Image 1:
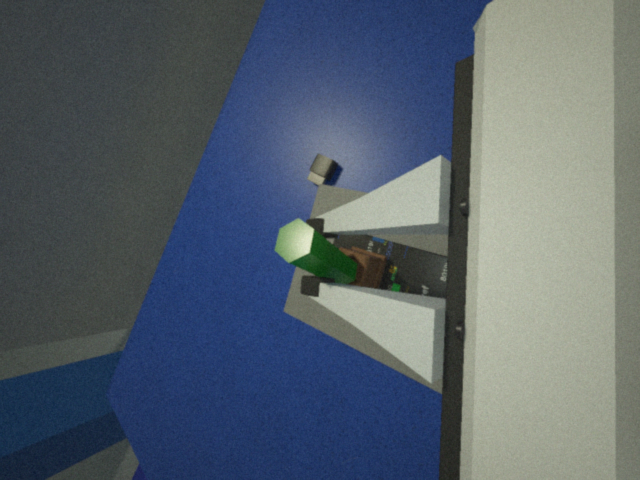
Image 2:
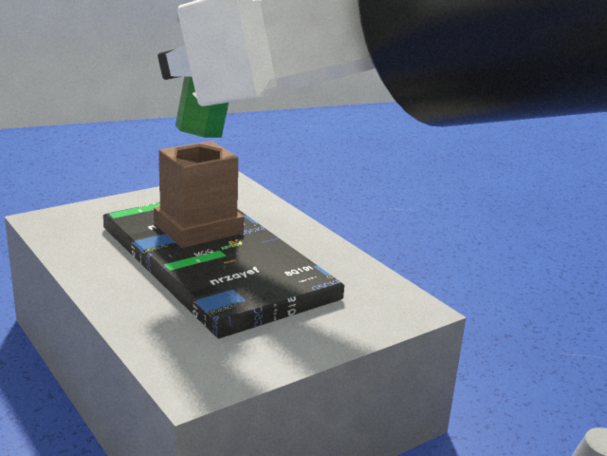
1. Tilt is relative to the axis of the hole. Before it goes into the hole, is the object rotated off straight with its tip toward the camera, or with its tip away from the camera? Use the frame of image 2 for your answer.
It's rotated with its tip toward the camera.
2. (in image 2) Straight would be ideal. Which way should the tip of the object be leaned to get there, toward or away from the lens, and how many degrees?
Away from the lens, 8°
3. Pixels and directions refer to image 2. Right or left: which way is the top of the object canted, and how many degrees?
Right, 11 degrees
